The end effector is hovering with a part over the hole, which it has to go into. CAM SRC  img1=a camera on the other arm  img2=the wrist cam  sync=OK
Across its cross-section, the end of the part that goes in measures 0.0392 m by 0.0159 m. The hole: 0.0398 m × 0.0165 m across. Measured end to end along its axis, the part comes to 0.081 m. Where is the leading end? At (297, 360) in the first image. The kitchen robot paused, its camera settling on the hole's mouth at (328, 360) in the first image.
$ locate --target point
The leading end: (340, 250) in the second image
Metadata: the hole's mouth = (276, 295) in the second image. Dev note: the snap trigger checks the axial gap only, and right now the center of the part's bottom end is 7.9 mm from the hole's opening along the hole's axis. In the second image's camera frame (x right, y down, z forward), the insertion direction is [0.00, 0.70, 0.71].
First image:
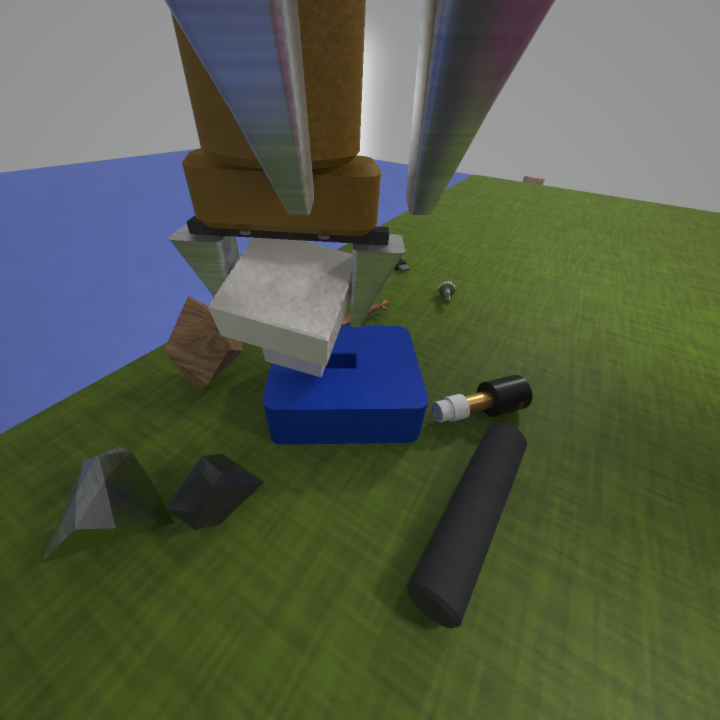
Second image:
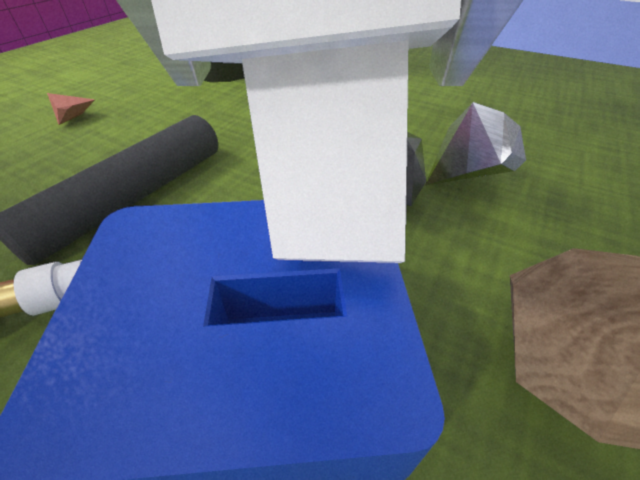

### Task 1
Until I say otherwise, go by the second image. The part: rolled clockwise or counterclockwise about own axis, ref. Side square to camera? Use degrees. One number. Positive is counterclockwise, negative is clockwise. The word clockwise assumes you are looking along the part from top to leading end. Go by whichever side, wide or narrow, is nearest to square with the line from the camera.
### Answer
-10.9

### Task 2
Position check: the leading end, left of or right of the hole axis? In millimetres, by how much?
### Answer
Right, 20.6 mm

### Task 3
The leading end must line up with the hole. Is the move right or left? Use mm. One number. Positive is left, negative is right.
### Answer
20.6

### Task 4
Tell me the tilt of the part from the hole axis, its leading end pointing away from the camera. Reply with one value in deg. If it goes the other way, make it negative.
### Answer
-20.9

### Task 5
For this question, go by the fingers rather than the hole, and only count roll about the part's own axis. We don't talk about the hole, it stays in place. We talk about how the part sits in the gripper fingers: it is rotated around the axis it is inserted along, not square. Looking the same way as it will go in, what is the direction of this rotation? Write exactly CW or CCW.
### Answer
CW

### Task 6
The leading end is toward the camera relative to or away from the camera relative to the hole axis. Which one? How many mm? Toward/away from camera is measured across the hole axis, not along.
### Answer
Away, 10.4 mm

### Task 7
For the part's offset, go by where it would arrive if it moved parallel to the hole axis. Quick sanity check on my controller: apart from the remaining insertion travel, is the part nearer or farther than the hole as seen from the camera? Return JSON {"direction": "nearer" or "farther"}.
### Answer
{"direction": "farther"}

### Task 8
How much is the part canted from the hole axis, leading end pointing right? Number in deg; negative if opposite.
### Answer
3.9

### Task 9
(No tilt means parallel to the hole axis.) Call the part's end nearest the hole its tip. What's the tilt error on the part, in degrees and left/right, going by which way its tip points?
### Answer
3.9° right

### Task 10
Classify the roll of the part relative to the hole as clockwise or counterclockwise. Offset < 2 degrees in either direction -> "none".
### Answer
Clockwise

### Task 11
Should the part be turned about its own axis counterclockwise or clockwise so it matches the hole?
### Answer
Counterclockwise
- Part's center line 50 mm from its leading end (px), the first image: (293, 316)
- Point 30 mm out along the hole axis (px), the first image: (328, 325)
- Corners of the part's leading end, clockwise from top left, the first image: (275, 344), (326, 359), (320, 376), (268, 361)
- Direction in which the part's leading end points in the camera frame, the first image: [-0.12, 0.49, 0.87]
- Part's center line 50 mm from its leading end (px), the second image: (328, 77)
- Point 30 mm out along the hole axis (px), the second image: (265, 224)
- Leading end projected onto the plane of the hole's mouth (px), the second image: (339, 267)
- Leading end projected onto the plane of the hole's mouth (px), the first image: (298, 369)
